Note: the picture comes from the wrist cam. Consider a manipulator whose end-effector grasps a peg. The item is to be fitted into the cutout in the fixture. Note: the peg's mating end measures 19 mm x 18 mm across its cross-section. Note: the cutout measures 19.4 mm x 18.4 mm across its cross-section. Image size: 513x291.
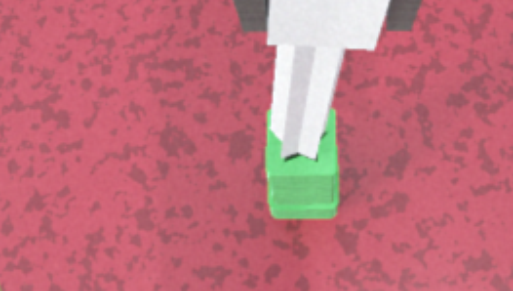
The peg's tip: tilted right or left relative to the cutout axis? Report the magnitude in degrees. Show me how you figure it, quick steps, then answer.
Tip at [297, 137]
50 mm back along its center line: [311, 55]
If it were straight, that would be at [292, 69]
The difference has a component of 20.3 px right
At about 3.64 px/mm, that's 20.3 / 3.64 = 5.6 mm
Its top leans asin(5.6 / 50) = 6° that way, so its tip points left
So: Left, 6°
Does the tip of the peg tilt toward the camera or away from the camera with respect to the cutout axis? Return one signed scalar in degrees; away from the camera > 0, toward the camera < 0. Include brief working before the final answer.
Tip at [297, 137]
50 mm back along its center line: [311, 55]
If it were straight, that would be at [292, 69]
The difference has a component of 13.2 px away from the camera
At about 3.19 px/mm, that's 13.2 / 3.19 = 4.1 mm
Its top leans asin(4.1 / 50) = 5° that way, so its tip points toward the camera
So: -5
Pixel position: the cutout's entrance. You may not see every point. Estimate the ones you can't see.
[301, 140]
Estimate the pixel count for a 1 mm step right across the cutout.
2.9
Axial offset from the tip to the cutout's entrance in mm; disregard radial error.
2.4 mm
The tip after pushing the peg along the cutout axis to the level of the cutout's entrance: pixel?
[297, 140]
